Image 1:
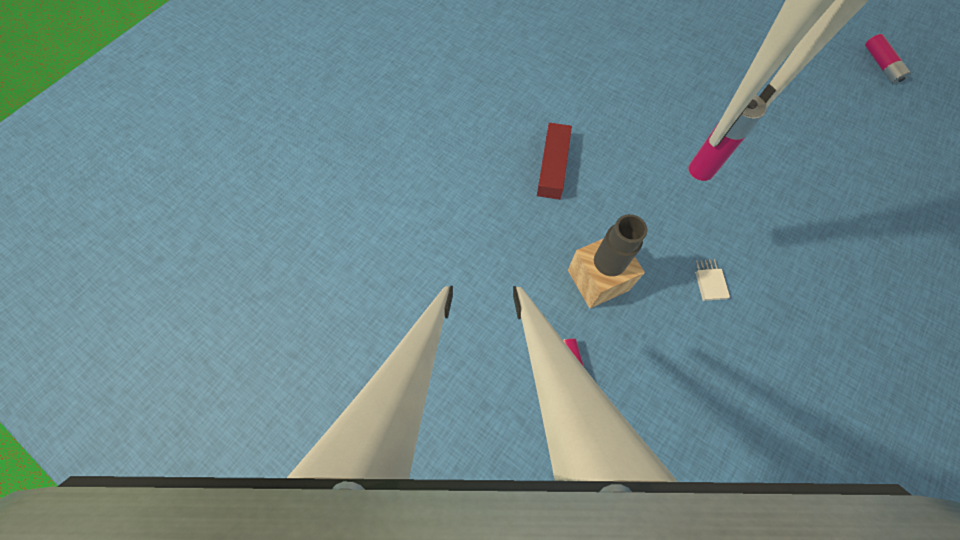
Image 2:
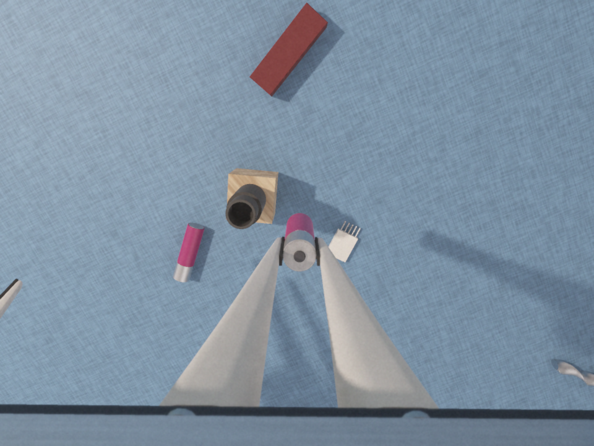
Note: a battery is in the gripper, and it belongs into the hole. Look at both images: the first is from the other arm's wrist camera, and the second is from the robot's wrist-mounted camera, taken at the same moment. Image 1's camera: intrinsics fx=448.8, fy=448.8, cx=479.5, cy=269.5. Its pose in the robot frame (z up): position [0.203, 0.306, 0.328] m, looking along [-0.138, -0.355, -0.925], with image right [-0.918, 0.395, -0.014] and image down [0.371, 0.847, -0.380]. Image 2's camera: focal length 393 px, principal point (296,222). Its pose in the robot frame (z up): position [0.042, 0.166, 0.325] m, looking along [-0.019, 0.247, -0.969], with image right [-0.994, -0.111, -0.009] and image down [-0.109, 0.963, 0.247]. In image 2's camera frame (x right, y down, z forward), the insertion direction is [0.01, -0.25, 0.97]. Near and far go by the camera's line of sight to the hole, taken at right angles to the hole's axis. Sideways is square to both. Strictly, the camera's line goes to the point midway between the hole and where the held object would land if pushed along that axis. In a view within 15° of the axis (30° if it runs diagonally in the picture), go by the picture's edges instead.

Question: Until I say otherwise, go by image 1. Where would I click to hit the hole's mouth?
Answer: (631,227)
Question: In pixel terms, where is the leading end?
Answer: (701,170)
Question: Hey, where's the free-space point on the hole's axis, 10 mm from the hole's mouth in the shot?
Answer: (636,219)
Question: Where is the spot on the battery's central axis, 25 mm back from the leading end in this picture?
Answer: (723,141)
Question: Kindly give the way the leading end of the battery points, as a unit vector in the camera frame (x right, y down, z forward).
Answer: [0.01, 0.38, 0.92]
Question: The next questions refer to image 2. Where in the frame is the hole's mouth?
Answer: (240,214)
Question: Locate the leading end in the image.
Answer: (299,225)
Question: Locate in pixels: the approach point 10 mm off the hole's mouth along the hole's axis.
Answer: (238,218)
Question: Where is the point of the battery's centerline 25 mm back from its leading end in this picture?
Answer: (299,238)
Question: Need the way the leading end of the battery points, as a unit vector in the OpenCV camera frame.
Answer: [0.01, -0.25, 0.97]
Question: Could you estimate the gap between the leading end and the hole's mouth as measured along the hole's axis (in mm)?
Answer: 31.1
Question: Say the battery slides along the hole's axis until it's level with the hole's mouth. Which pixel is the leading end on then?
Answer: (299,213)
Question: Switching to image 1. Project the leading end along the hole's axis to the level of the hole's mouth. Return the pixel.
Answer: (679,200)
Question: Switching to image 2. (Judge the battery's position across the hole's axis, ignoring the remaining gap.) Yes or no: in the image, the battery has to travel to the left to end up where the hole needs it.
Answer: Yes
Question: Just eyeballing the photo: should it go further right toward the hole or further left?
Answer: It should go further left.
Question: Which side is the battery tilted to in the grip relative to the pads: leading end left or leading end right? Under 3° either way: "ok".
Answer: ok
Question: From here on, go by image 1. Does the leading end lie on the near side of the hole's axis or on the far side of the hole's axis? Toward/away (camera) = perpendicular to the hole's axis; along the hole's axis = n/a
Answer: Far side
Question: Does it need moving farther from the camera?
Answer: No.
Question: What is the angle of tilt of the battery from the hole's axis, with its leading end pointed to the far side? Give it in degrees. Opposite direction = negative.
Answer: 0.0
